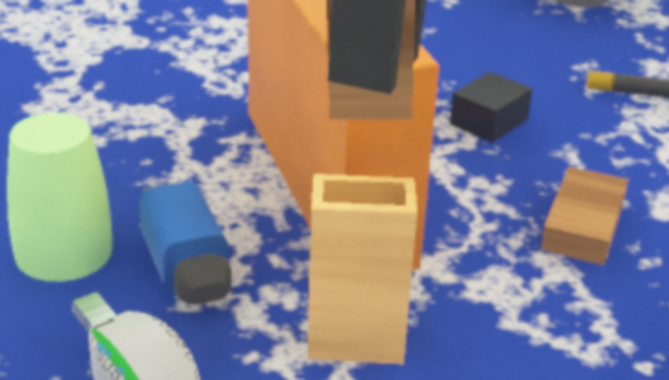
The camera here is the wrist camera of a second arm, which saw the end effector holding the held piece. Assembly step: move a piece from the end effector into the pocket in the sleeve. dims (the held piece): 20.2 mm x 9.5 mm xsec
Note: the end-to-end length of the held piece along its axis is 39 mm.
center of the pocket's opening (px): (364, 192)
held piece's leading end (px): (370, 109)
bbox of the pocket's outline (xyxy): [322, 179, 406, 205]
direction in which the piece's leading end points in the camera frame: [0.04, 0.80, 0.59]
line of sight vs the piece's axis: 56 degrees

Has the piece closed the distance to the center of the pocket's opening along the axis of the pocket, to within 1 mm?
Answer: no
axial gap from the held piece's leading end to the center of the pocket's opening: 26.6 mm
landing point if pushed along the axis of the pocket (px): (365, 198)

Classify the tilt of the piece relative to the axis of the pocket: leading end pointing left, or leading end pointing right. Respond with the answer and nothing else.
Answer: right

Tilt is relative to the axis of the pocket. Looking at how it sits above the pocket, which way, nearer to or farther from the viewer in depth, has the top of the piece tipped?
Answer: Toward the viewer

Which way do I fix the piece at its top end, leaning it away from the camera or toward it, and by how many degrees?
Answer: Away from the camera, 5°

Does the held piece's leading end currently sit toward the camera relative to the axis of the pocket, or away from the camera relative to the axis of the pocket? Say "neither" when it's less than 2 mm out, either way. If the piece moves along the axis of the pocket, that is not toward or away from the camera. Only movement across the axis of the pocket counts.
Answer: toward

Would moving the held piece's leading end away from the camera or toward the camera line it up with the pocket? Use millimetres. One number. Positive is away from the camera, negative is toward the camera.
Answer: +2.9

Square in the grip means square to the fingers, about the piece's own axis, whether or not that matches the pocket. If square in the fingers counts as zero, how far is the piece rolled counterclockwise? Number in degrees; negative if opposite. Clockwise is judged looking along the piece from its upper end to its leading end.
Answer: +17
